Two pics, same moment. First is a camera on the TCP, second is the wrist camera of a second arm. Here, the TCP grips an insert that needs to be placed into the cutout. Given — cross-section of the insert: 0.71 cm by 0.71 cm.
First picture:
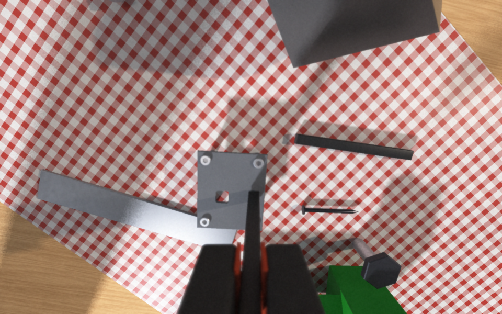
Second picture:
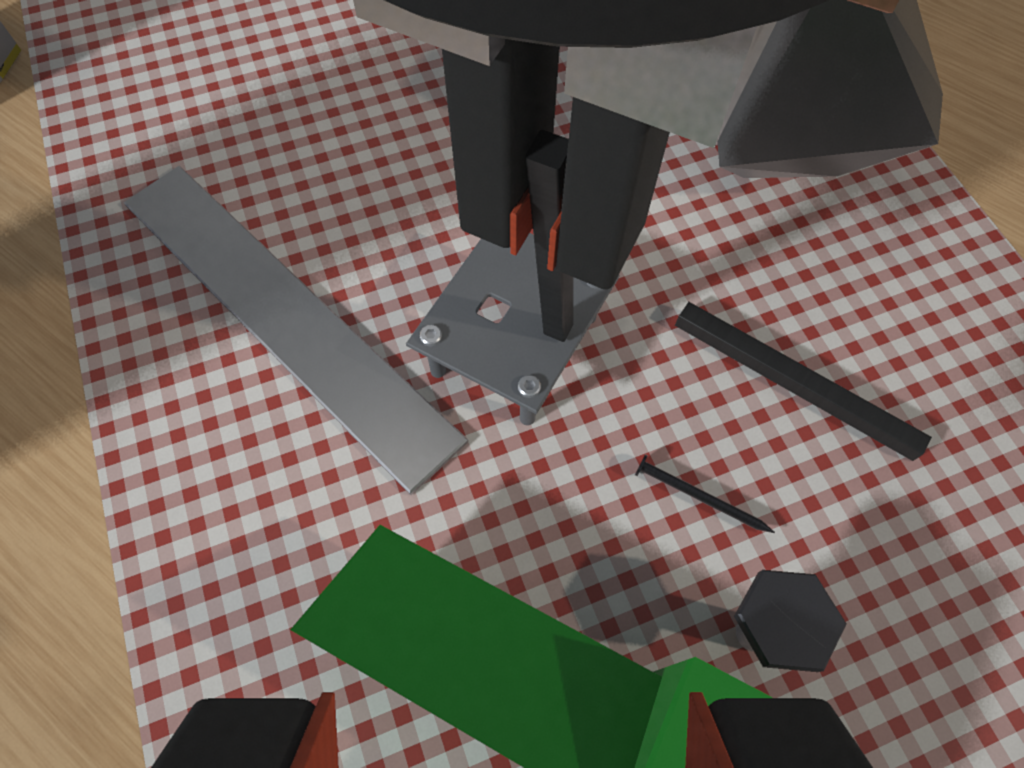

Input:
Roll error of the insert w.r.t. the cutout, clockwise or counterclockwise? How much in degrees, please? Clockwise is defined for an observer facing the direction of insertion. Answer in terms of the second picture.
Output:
counterclockwise, 3°

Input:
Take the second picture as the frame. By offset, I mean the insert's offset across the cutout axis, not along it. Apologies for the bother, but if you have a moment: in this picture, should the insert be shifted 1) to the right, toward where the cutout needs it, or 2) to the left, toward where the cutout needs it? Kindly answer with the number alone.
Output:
2

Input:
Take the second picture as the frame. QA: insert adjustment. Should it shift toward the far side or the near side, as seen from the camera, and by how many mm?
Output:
Far side, 7.2 mm

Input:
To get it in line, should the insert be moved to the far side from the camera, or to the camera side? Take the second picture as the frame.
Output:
To the far side from the camera, 7.2 mm.

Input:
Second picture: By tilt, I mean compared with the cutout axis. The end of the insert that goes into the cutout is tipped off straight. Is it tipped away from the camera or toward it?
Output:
away

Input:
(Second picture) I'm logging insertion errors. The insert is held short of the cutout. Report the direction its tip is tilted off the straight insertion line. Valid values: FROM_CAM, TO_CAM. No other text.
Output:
FROM_CAM

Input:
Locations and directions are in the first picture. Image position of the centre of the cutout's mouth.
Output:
x=222, y=196

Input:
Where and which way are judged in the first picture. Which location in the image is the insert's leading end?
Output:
x=254, y=195

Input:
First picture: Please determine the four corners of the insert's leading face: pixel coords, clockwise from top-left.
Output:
x=248, y=190, x=259, y=191, x=259, y=200, x=248, y=200

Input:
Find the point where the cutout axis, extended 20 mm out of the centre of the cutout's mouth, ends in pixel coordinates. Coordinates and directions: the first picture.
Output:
x=217, y=210

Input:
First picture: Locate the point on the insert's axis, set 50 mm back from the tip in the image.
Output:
x=251, y=256

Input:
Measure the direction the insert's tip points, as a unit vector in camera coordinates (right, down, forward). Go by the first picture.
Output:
[0.03, -0.31, 0.95]

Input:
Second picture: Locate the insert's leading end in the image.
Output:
x=558, y=328

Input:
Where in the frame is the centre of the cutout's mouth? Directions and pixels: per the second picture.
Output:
x=493, y=307

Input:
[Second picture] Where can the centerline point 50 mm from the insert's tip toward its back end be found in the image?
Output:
x=554, y=240

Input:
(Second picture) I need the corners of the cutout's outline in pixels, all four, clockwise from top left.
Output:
x=488, y=292, x=511, y=303, x=498, y=323, x=475, y=312

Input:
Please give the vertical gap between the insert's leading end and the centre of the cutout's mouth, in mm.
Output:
1.9 mm

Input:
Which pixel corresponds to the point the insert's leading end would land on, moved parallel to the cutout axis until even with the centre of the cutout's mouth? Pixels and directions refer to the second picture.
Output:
x=558, y=331

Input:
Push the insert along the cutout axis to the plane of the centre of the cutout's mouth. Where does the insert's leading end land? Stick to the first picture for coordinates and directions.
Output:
x=253, y=194

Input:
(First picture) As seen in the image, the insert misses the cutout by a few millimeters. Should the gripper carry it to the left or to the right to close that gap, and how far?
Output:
To the left, 20.3 mm

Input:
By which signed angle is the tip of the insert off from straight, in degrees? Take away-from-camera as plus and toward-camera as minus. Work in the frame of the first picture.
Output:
-7°

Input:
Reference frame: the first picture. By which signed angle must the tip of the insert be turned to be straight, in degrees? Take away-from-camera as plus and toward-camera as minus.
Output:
+7°
